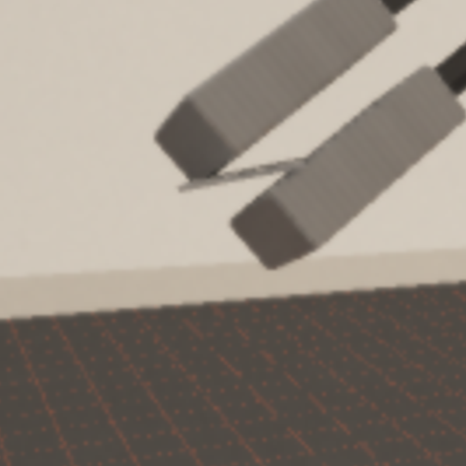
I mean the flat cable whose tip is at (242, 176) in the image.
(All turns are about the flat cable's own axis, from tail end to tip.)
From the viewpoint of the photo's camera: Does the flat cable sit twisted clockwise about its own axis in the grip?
Yes

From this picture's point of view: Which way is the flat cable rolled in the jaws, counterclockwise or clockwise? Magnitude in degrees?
Clockwise, 27 degrees

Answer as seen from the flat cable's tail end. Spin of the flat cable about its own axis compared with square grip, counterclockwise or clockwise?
Counterclockwise
